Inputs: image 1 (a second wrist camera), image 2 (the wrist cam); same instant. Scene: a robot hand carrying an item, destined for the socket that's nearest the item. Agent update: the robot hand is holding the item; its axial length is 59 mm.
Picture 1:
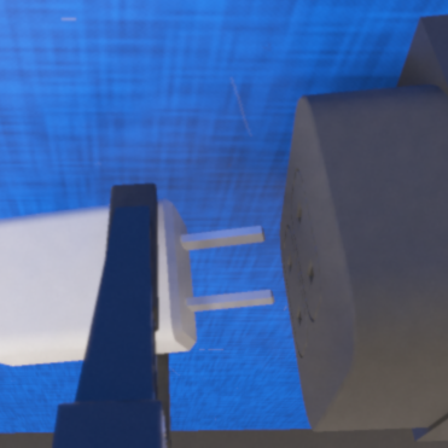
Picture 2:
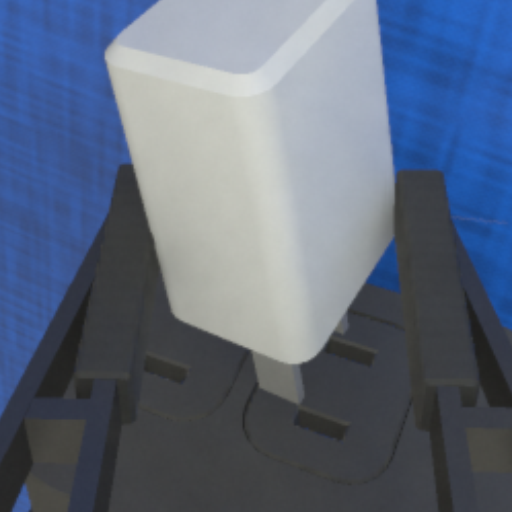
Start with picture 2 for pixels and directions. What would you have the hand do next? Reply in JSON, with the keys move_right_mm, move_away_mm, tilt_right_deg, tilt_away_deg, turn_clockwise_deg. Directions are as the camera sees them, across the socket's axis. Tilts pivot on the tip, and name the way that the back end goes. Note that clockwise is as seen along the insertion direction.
{"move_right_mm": 4.3, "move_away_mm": 0.7, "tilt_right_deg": 6, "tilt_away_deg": -3, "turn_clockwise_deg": -8}
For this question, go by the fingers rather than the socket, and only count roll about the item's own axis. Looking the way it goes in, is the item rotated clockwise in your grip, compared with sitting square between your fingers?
Yes
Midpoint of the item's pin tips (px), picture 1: (268, 264)
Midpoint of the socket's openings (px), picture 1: (304, 244)
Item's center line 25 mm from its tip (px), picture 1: (147, 277)
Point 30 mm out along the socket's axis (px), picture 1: (152, 253)
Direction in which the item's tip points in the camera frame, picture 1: [0.97, -0.15, -0.18]
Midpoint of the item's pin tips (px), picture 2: (305, 358)
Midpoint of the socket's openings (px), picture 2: (335, 385)
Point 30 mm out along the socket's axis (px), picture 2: (336, 238)
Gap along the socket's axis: 7 mm
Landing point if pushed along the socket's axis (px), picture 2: (306, 389)
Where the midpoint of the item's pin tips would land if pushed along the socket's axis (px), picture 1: (304, 262)
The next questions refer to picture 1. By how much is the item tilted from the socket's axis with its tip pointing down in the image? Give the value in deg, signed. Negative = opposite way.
-3
